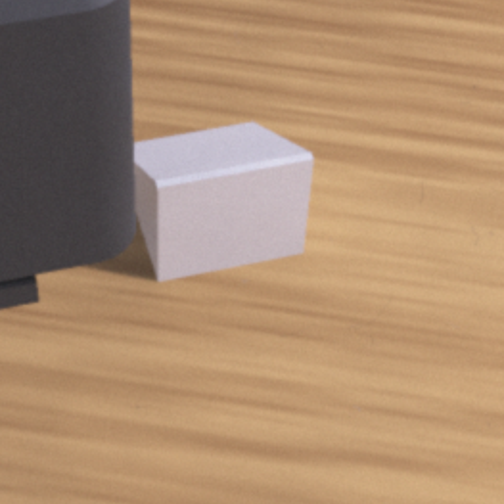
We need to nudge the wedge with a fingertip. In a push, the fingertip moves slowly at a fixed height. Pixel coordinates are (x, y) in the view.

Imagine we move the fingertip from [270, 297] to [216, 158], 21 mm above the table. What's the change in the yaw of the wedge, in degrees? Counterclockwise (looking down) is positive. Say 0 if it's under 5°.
0
